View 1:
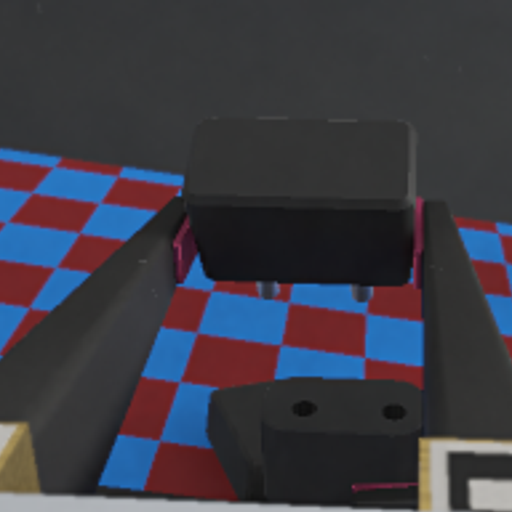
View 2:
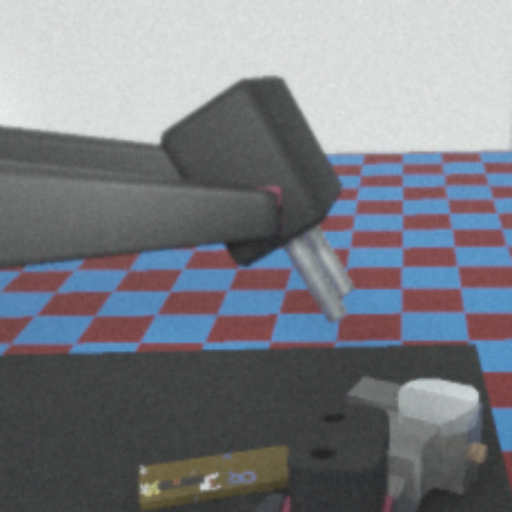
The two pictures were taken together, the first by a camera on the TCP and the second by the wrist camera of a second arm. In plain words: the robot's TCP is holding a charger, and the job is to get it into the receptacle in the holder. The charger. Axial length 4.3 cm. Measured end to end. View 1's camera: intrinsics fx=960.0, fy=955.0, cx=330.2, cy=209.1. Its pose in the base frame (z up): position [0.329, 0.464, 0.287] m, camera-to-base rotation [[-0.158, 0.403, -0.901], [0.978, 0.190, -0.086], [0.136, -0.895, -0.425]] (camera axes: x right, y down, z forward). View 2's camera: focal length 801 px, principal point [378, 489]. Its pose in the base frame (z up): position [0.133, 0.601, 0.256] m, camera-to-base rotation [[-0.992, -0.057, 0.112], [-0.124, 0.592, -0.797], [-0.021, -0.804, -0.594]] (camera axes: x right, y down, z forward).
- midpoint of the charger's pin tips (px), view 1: [315, 293]
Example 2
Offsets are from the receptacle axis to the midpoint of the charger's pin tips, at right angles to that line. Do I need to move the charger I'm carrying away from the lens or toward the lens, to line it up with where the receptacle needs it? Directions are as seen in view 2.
I need to move it toward the lens.
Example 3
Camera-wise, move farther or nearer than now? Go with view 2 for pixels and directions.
Nearer
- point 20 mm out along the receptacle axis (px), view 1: [347, 328]
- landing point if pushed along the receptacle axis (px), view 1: [318, 400]
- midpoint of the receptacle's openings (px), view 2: [328, 435]
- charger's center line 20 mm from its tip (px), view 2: [290, 217]
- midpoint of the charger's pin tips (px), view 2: [342, 305]
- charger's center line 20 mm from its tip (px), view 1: [309, 237]
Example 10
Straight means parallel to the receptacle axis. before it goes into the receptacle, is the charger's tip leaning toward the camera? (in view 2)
yes
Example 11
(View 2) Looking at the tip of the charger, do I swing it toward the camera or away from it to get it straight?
Away
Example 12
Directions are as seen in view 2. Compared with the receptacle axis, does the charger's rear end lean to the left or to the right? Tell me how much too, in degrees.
29 degrees left
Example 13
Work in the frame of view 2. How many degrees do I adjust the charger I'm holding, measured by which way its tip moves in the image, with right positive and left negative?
-29°
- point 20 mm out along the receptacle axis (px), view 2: [325, 344]
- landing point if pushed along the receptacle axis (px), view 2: [345, 423]
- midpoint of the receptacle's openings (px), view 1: [348, 410]
